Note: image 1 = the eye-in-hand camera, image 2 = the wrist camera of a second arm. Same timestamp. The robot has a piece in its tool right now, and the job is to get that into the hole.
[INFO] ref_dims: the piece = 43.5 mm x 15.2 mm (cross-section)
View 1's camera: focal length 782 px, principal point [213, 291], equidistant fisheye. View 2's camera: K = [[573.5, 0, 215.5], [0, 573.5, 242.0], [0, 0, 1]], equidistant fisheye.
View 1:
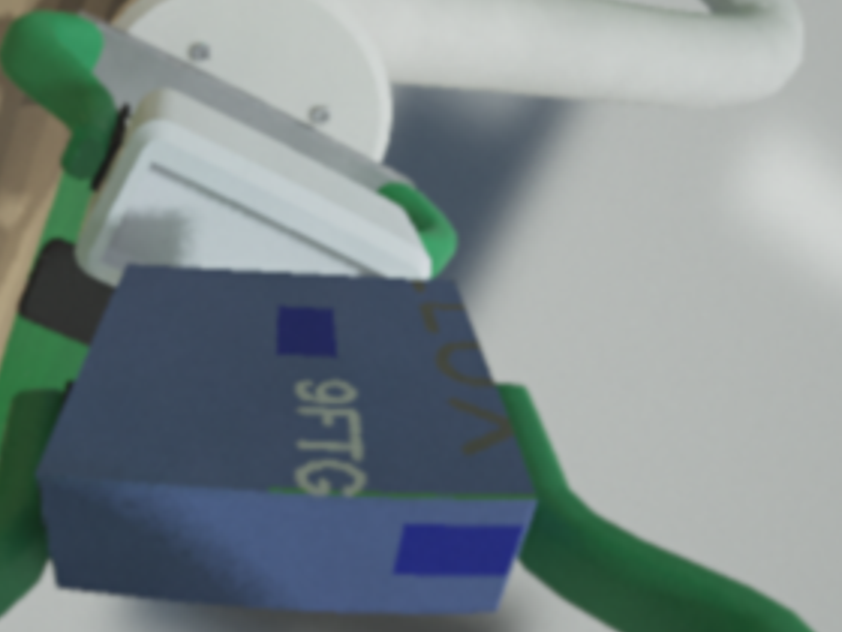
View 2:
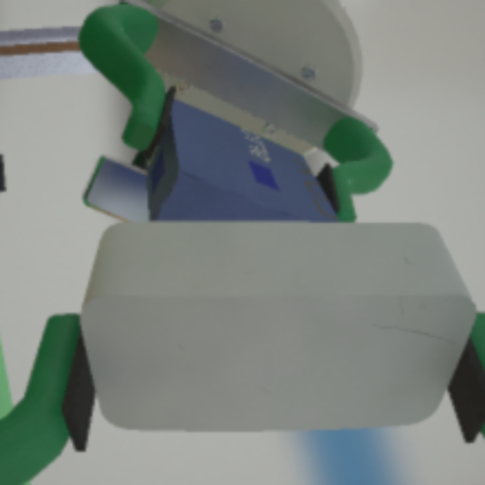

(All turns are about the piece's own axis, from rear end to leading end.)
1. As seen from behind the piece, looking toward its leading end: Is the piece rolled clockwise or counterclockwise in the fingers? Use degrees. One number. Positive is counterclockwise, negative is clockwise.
-0.2
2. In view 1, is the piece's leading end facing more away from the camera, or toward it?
away
